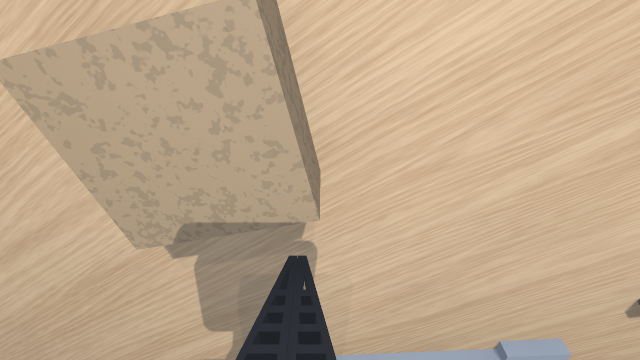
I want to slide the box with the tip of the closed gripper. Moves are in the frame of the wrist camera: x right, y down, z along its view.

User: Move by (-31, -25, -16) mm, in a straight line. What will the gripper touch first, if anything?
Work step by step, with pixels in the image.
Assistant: Path of the gripper's tip: (298, 261) to (206, 204)
Height above the table: 23 mm to 23 mm
After 27 mm, a finger hits the box at (222, 234).
Answer: The box

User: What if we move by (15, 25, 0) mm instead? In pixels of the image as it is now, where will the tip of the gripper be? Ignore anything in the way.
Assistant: (334, 323)

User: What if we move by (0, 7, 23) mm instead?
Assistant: (301, 262)

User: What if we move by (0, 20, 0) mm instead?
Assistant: (298, 310)

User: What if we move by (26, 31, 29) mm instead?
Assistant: (353, 306)
